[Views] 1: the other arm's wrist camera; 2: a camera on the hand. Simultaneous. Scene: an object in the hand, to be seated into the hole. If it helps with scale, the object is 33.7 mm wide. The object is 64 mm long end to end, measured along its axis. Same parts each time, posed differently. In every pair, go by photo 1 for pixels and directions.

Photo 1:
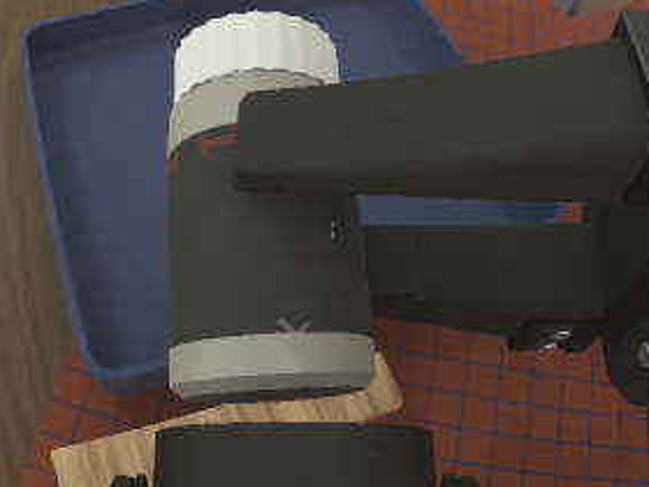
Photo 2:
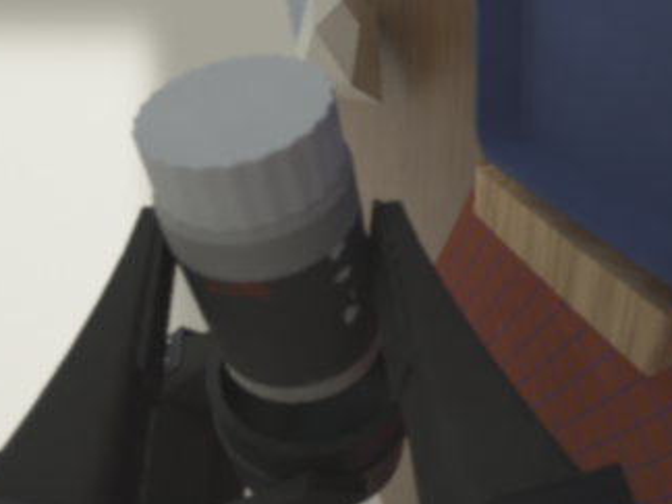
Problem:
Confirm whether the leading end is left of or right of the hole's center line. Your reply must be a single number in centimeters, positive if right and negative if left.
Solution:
-0.3
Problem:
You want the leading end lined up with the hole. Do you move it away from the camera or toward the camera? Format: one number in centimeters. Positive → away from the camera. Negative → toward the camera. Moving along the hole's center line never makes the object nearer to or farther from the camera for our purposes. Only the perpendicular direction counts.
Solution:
0.0
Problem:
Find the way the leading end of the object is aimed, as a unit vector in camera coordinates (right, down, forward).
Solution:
[0.07, 0.88, -0.47]

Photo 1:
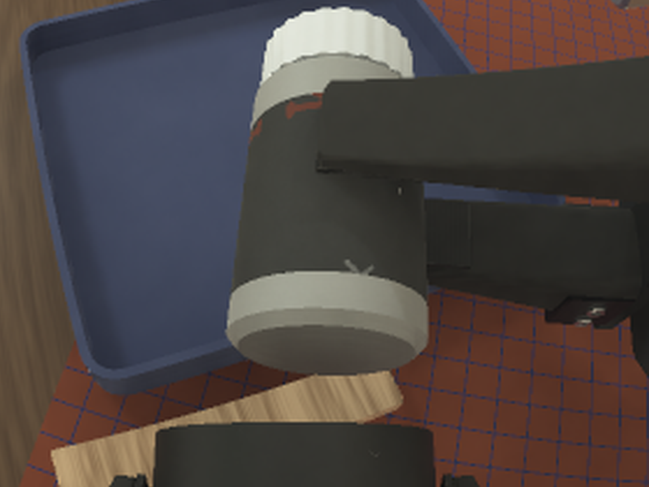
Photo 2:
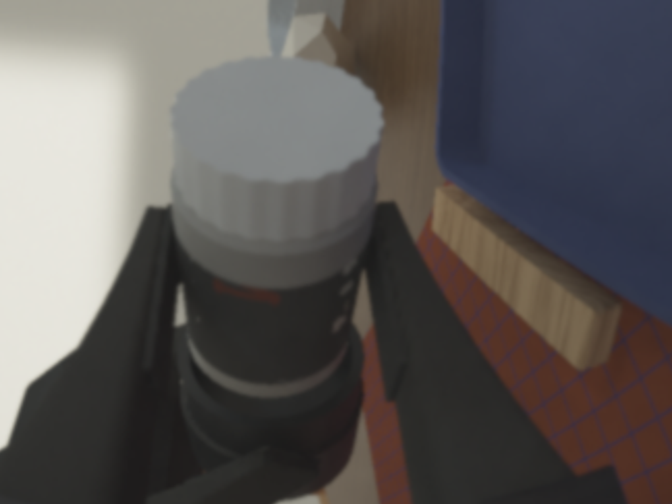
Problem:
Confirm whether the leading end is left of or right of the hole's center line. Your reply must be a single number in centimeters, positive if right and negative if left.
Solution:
0.5
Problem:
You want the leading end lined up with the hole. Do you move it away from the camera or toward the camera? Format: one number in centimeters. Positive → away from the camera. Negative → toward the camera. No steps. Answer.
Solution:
0.0
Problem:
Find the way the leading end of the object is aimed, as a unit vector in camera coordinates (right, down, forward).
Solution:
[-0.07, 0.80, -0.60]

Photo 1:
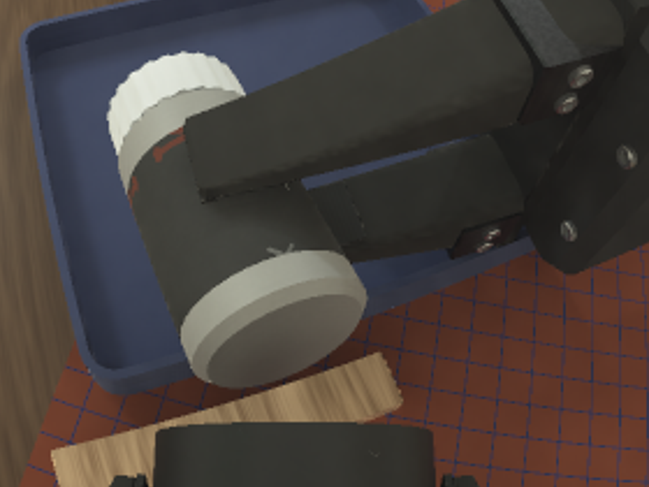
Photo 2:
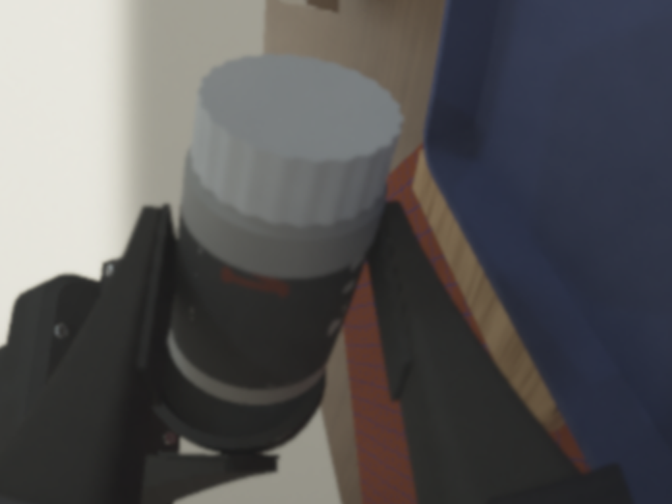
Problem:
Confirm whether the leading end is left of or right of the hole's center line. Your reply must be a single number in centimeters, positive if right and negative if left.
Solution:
-0.1
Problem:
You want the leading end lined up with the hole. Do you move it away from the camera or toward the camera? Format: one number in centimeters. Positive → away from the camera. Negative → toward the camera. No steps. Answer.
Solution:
-0.5
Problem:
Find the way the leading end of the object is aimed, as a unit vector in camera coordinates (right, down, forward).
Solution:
[0.41, 0.65, -0.64]
